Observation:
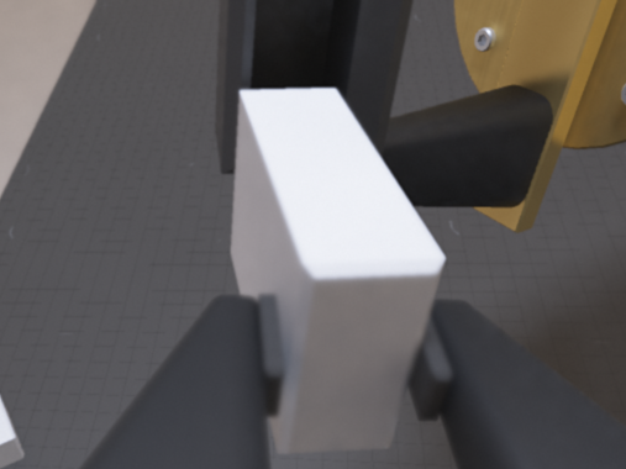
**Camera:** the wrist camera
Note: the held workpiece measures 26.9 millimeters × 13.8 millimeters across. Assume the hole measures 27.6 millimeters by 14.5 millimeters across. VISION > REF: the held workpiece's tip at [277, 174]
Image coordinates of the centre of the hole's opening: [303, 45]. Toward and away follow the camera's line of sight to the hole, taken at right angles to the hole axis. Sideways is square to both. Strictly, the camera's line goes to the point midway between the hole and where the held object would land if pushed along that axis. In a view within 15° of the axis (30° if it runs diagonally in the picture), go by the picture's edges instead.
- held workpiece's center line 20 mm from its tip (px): [303, 241]
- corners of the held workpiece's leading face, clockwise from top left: [245, 95], [325, 93], [305, 241], [236, 244]
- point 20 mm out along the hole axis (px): [327, 97]
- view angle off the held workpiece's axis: 28 deg
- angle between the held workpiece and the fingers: 6 deg
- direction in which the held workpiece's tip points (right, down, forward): [-0.07, -0.66, 0.75]
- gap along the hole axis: 3 mm
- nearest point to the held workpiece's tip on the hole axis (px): [306, 52]
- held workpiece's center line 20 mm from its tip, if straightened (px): [295, 240]

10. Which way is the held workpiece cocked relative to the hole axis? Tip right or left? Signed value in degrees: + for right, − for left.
-3

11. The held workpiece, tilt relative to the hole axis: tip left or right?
left

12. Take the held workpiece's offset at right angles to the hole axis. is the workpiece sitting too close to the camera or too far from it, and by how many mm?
too far from the camera, 16 mm

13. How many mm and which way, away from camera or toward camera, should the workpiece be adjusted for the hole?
16 mm toward the camera.

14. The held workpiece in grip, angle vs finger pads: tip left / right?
left

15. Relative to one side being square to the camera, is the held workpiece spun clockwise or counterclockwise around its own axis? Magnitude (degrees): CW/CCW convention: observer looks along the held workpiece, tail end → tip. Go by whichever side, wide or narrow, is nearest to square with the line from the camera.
24 deg clockwise

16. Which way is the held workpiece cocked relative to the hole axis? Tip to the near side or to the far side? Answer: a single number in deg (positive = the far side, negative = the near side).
-1

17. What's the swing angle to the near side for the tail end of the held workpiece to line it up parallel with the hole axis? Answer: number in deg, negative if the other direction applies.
1
